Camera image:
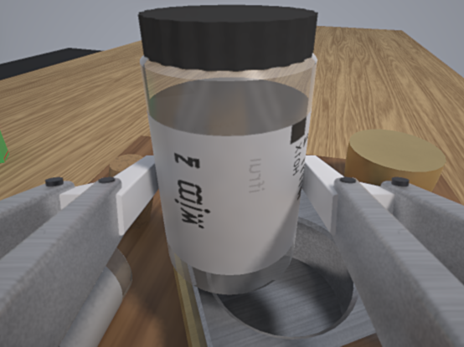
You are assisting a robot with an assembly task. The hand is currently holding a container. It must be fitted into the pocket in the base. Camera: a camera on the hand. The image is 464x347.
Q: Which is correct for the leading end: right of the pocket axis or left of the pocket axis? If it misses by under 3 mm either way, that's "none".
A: left

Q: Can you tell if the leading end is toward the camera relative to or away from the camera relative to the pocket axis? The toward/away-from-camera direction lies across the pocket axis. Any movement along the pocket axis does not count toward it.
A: away

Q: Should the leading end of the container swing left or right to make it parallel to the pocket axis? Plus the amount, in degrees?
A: left, 1°

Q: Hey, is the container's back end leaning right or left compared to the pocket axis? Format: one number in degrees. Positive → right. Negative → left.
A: -1

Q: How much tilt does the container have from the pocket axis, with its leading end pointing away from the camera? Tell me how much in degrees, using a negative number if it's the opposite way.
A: 1
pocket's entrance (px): x=280, y=262
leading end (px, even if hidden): x=231, y=241
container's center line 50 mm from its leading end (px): x=230, y=151
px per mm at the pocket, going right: 2.2
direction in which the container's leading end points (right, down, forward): [0.00, 0.88, 0.48]
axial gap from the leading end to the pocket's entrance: 0.3 cm
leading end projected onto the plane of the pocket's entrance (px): x=231, y=246
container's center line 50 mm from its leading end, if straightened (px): x=232, y=151
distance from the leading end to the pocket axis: 2.5 cm
